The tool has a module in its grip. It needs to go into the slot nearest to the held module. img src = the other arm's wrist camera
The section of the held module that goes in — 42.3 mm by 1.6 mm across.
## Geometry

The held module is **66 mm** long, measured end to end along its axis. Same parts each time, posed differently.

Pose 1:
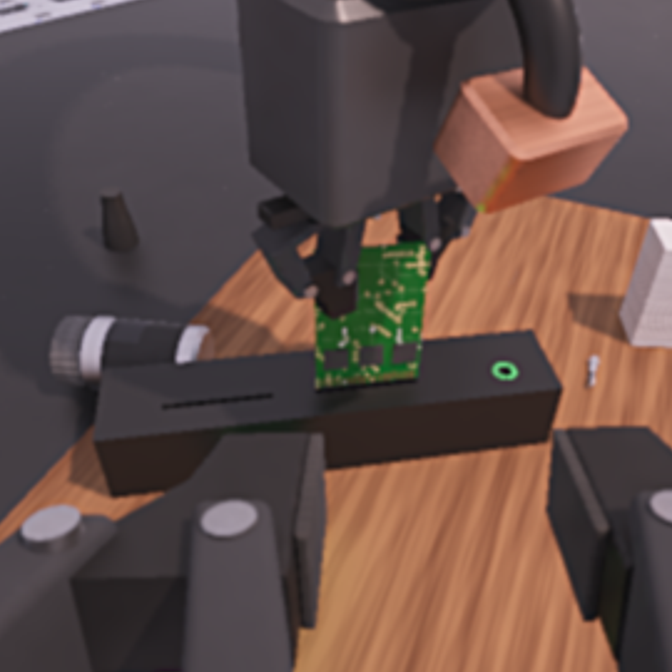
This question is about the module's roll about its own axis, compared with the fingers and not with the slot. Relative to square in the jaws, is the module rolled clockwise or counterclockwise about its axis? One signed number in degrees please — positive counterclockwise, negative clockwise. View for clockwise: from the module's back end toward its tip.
-25
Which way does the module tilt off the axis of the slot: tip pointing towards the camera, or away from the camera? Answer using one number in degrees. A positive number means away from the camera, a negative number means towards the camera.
0
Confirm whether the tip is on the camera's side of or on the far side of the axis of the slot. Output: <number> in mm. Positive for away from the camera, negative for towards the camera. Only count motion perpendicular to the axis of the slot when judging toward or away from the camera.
0.2

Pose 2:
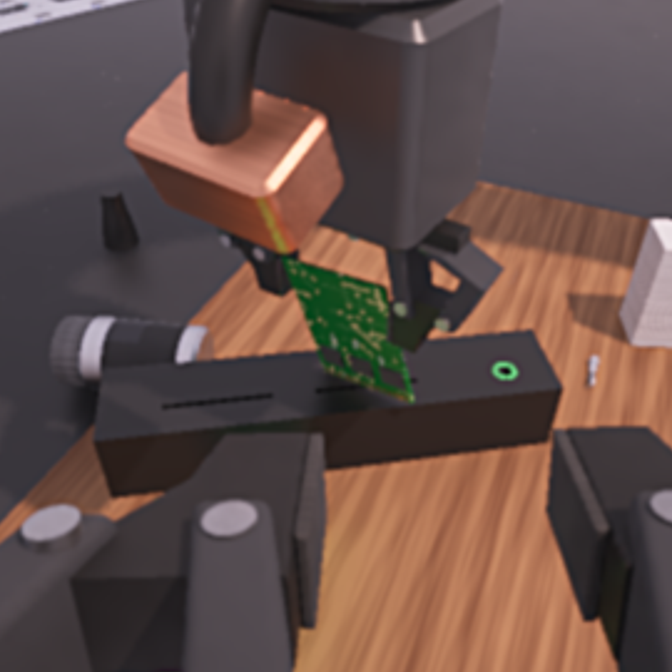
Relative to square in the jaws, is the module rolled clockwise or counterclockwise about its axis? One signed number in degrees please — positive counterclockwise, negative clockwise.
1
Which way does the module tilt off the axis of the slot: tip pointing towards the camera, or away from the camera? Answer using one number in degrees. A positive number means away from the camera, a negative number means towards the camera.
9
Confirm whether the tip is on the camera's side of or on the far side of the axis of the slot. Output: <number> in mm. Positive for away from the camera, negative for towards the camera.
-3.1

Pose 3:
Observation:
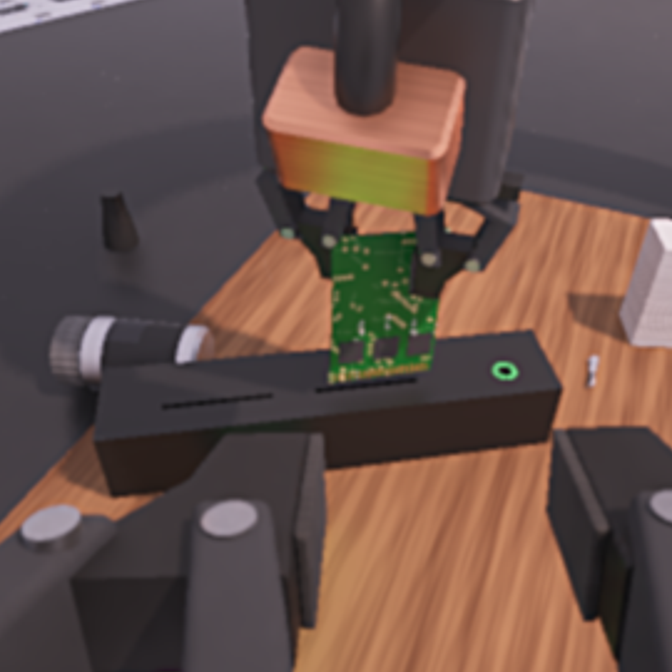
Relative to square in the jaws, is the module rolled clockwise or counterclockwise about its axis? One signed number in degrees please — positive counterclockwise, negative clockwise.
29
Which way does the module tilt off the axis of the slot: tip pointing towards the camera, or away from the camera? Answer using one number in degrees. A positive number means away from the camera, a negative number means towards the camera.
-3
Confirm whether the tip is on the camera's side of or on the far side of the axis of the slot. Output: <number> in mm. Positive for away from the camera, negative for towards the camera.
-1.2

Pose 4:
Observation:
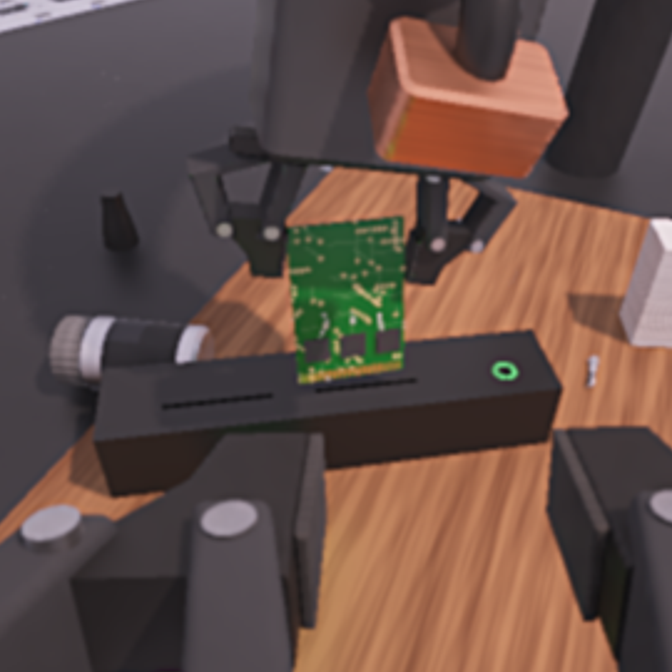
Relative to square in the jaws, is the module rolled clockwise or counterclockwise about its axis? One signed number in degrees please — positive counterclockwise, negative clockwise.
-1
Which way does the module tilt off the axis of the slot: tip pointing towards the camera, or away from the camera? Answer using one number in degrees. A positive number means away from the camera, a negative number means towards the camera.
-7
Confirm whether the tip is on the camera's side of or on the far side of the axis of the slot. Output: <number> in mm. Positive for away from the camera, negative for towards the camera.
-5.4

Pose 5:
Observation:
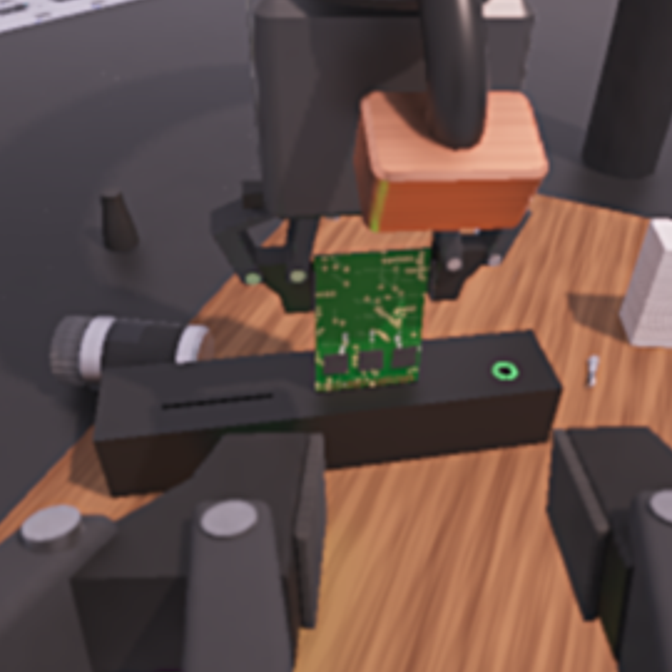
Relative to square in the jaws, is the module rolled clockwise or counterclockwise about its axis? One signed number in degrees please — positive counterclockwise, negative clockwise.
0
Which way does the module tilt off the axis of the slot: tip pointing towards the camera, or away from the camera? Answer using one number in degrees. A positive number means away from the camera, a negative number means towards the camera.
0
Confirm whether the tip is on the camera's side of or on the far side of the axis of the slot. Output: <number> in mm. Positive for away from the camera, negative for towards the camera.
0.0

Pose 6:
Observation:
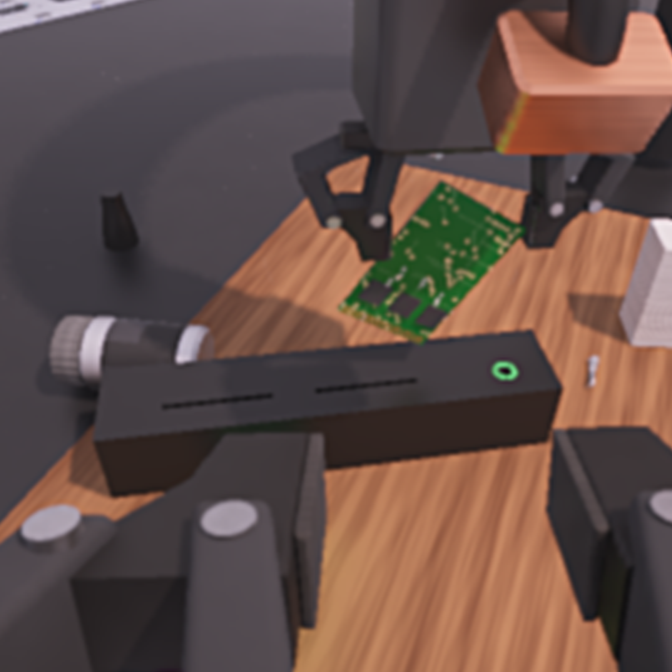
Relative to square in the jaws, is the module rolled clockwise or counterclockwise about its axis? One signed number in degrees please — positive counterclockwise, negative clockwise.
-1
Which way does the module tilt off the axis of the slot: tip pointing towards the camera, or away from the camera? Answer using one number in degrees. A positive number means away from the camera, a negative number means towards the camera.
-5
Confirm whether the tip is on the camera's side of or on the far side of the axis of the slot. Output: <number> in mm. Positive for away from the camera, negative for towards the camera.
9.6

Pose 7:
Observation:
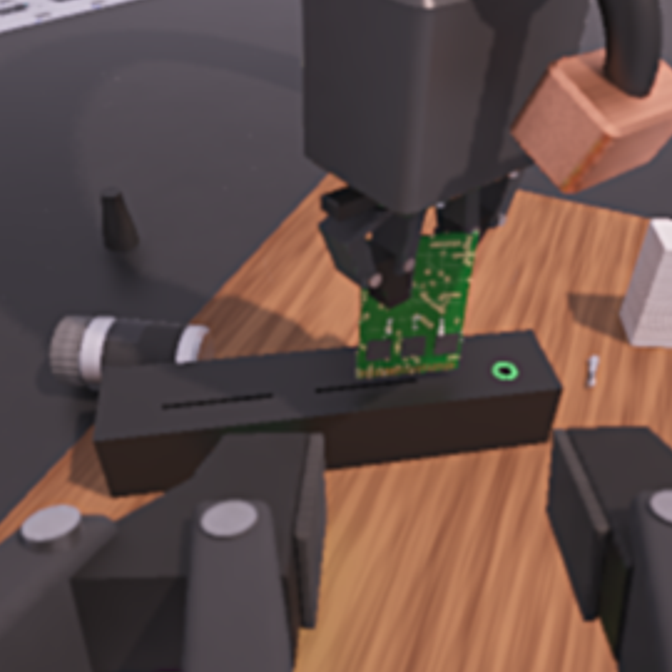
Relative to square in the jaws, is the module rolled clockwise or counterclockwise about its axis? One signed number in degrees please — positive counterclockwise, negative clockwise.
-30
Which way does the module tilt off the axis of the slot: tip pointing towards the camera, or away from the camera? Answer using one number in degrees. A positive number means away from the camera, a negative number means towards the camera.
-1
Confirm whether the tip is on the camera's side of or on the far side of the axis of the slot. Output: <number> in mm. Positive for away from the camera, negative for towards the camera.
3.8

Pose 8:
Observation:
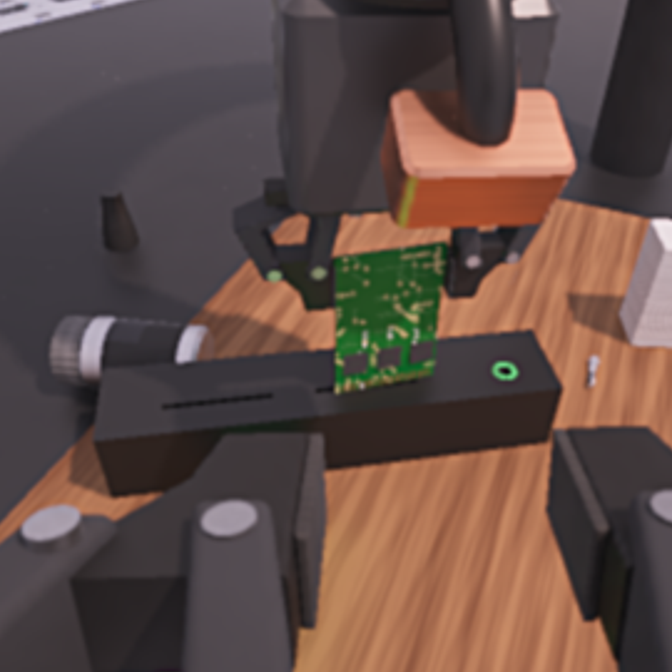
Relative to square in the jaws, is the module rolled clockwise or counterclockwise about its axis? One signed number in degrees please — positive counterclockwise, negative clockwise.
6
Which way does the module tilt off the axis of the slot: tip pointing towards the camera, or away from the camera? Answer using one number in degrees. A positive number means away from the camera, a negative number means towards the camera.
0
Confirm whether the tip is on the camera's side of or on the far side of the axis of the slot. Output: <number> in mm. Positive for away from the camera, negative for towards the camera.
2.0
